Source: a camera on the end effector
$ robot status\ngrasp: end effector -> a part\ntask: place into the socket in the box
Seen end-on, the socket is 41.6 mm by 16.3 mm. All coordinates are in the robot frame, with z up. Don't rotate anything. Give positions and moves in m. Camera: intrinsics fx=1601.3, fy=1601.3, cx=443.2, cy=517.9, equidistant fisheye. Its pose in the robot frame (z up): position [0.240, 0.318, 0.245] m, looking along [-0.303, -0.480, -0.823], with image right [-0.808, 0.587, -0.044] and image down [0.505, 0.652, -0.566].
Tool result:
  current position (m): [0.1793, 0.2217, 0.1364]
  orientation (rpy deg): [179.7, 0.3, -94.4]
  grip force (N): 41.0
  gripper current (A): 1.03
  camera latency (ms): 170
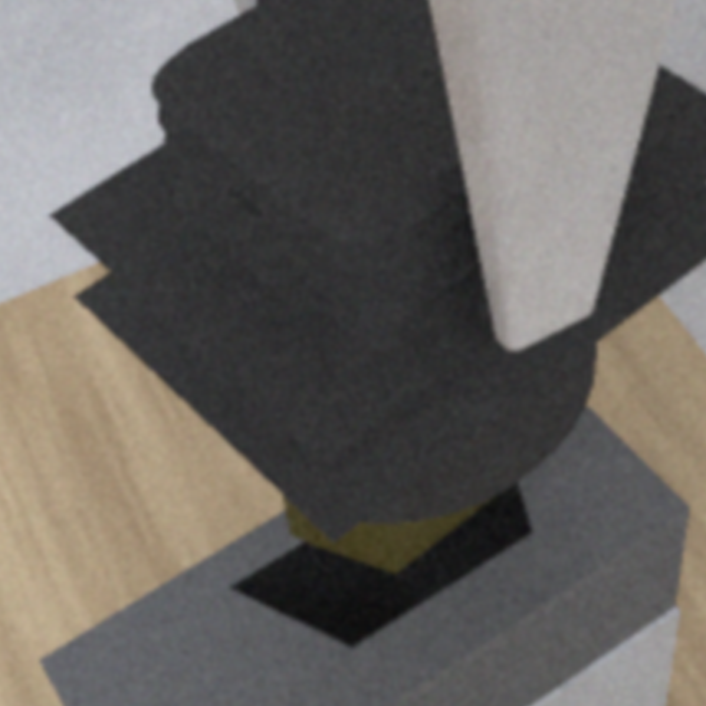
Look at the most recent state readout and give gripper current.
1.03 A

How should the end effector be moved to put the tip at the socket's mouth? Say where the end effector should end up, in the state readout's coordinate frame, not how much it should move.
[0.1854, 0.2237, 0.1320]
